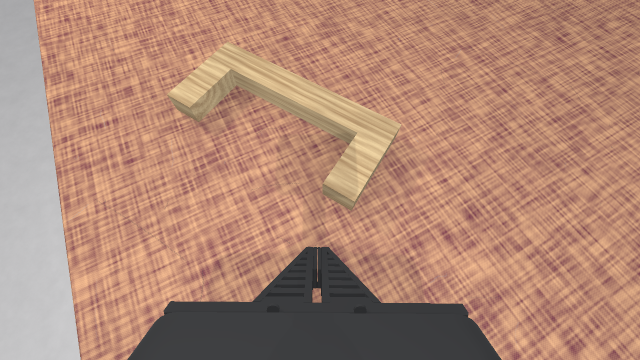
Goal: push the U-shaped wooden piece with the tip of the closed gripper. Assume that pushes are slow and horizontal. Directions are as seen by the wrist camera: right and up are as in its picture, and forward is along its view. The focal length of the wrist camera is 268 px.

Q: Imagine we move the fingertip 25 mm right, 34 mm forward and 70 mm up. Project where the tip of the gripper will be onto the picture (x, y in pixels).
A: (352, 145)

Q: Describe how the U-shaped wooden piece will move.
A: It slides, and turns counterclockwise by about 20° (seen from above).
